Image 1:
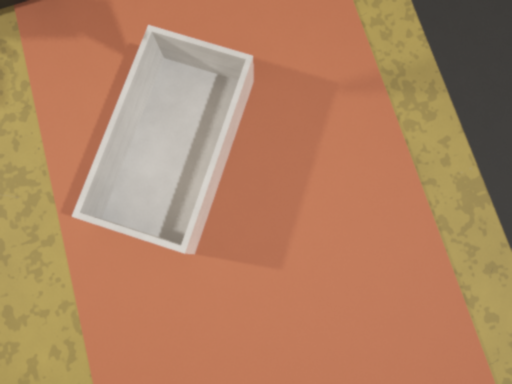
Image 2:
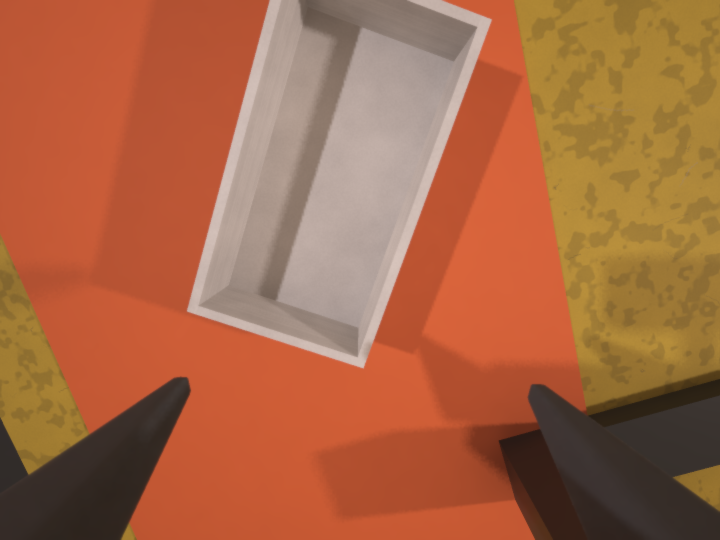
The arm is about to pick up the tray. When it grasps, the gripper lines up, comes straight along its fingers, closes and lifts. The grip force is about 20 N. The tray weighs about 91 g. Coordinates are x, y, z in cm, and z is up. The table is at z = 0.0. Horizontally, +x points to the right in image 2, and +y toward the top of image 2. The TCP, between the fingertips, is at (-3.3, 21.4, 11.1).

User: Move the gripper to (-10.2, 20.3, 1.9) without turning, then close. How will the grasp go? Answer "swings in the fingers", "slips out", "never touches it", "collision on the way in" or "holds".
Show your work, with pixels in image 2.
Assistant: Open fingertips: (130, 315) and (304, 318)
Their height above the table: 1.9 cm
Way in: a finger hits the tray at (302, 348).
Answer: collision on the way in
